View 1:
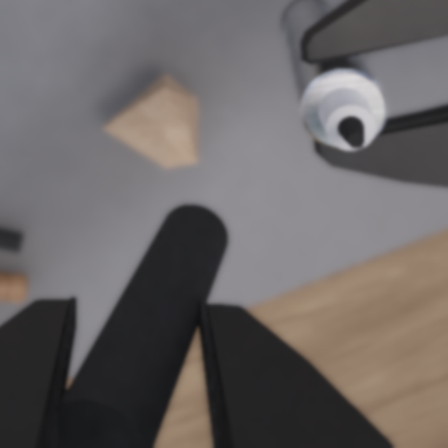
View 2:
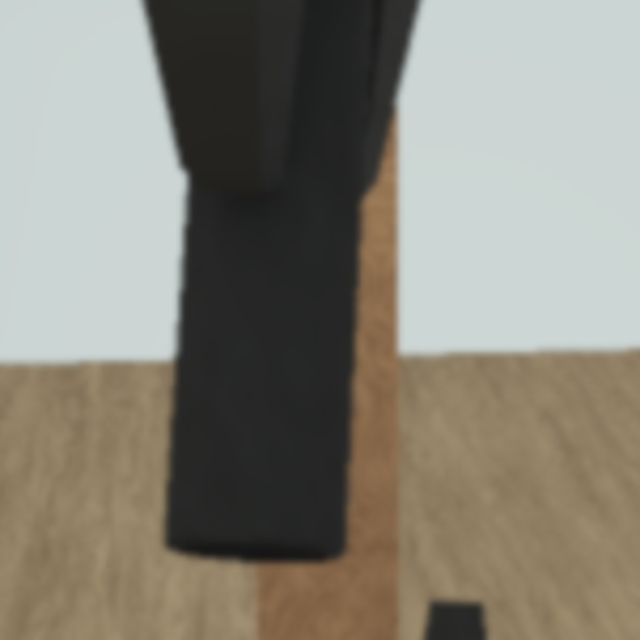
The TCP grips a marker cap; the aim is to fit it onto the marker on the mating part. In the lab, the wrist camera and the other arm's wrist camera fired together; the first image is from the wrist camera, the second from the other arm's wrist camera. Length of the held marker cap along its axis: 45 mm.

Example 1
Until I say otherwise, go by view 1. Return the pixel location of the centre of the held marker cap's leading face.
(195, 234)
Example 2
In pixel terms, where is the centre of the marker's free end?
(356, 141)
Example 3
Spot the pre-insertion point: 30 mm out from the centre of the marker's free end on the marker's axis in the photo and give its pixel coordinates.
(394, 235)
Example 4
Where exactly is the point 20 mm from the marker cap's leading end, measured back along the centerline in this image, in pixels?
(162, 304)
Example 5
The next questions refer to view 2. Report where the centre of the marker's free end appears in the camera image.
(456, 601)
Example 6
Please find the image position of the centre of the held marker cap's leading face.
(254, 553)
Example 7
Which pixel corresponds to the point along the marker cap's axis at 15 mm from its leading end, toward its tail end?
(268, 308)
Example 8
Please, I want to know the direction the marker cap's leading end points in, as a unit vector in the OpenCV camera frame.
[-0.04, 0.98, -0.18]
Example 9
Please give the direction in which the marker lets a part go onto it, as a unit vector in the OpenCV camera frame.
[-0.04, 1.00, -0.03]
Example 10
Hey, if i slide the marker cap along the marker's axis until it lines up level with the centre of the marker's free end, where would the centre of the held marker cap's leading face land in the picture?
(253, 572)
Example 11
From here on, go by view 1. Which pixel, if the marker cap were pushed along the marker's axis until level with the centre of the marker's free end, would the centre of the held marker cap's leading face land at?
(195, 230)
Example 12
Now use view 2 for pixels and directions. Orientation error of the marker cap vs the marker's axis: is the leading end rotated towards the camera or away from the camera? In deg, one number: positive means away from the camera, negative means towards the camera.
-9
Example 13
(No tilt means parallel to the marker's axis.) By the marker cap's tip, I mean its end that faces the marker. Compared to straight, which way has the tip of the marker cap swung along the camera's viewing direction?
Toward the camera
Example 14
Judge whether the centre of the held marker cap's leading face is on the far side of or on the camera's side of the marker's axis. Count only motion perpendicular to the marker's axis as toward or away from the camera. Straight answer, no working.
far side
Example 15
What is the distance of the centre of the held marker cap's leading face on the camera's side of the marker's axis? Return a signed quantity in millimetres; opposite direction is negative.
-26.9
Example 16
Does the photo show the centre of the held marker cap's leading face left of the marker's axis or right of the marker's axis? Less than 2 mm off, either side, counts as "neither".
left
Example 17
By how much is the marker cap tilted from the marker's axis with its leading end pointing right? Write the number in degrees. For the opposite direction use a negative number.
-1
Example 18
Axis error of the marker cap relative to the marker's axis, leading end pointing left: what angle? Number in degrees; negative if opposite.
+1
